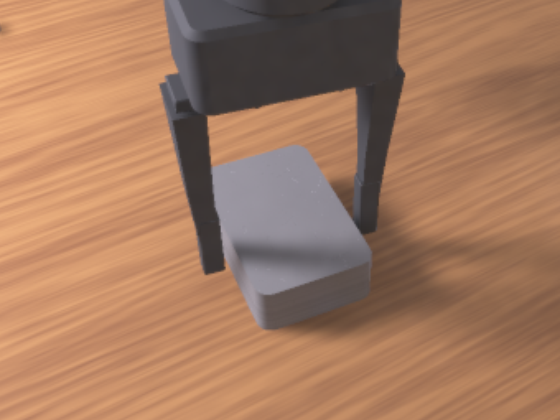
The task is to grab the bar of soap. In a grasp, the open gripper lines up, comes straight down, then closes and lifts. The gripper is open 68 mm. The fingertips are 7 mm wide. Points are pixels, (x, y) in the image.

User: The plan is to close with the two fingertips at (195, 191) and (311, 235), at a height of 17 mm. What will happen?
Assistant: A finger hits the bar of soap on the way in.
